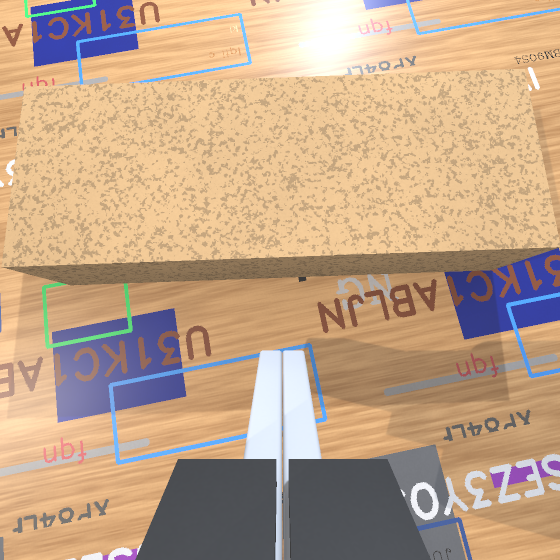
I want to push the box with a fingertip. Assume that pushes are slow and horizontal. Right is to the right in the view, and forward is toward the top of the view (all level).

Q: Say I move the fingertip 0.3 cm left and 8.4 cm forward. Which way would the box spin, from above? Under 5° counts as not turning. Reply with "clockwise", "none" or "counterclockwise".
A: none

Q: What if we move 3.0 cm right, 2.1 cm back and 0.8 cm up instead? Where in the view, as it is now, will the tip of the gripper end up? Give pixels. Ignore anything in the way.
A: (368, 441)
